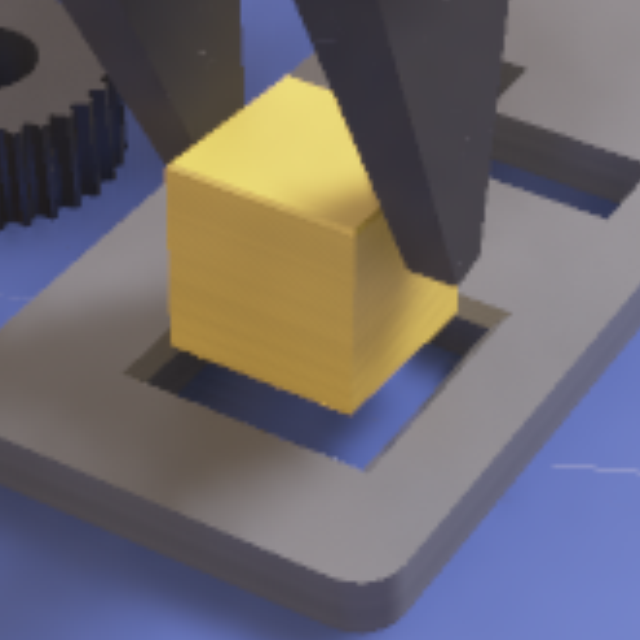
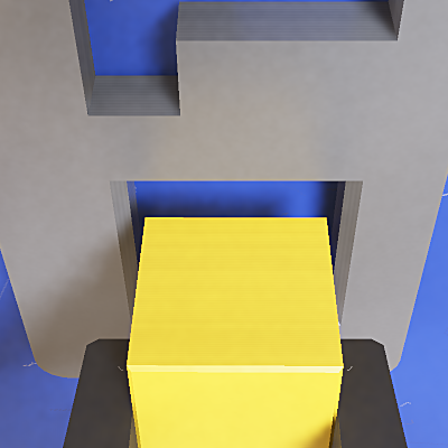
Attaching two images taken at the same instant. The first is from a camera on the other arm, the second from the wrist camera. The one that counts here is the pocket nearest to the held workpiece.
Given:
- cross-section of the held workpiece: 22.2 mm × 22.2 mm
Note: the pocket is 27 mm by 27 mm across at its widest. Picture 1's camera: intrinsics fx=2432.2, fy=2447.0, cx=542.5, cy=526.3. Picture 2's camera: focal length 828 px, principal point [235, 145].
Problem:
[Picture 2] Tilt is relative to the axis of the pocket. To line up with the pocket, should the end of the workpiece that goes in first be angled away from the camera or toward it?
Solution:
toward
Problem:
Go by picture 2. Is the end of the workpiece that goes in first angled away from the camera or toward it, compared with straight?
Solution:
away
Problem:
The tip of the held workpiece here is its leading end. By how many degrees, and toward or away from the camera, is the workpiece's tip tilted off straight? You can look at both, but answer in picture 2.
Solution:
4 degrees, away from the camera.
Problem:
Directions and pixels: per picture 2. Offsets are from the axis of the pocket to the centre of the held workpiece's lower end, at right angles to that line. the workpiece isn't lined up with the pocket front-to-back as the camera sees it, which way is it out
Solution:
back, away from the camera
